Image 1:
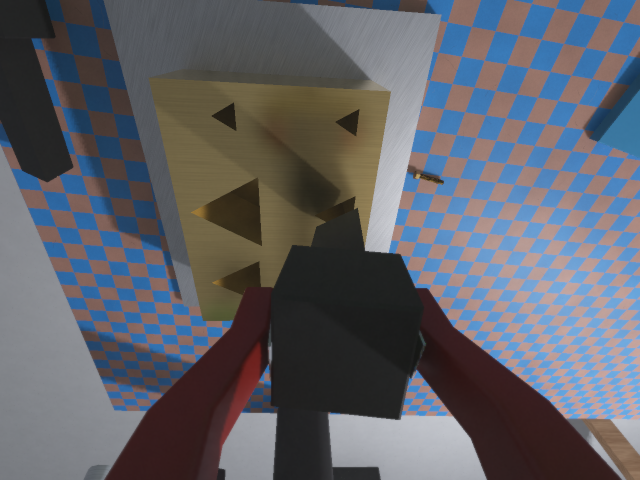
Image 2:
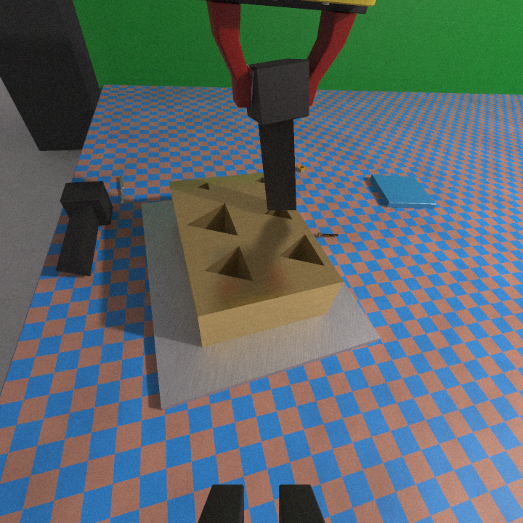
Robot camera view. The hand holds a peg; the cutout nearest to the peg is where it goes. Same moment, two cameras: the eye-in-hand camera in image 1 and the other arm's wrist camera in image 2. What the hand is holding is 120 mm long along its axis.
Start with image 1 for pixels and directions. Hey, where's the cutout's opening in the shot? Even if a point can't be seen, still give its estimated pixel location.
(340, 216)
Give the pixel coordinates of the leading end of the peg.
(342, 228)
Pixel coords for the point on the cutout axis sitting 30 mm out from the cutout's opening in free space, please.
(345, 241)
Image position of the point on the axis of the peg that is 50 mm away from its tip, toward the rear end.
(341, 259)
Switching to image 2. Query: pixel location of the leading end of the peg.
(282, 206)
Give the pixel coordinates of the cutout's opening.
(279, 211)
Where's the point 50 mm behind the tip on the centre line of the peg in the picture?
(279, 157)
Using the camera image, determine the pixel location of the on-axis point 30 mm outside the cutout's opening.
(284, 187)
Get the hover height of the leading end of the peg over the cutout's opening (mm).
9 mm
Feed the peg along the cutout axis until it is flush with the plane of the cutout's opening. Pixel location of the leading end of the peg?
(281, 213)
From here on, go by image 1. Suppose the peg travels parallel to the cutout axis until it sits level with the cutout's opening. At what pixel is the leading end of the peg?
(340, 221)
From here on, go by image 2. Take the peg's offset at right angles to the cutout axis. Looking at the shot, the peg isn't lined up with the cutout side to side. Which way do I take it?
Left
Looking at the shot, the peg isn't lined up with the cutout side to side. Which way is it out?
Right
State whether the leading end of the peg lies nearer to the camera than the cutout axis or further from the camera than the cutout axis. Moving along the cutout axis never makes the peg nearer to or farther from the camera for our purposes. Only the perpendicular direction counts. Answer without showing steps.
Nearer
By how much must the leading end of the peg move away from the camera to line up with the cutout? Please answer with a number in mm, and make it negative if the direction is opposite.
+3
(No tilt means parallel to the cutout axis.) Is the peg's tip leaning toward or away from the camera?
It's leaning toward the camera.
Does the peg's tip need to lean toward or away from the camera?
It needs to lean away from the camera.
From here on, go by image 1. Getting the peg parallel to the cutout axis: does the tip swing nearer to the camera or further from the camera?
Nearer
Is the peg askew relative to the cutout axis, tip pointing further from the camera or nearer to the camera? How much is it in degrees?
Further, 14°
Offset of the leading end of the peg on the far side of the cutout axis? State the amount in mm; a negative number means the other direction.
+4
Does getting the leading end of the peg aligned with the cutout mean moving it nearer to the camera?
Yes
